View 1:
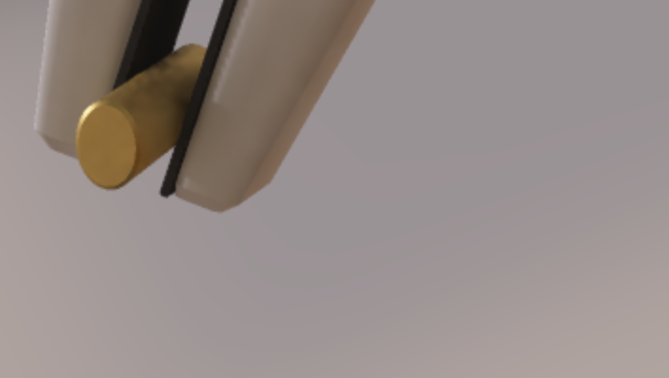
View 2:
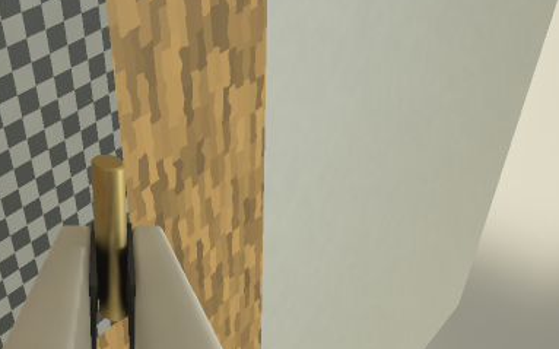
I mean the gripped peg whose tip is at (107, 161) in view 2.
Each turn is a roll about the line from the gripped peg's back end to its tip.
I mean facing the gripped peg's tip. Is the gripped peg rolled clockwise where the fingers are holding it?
No
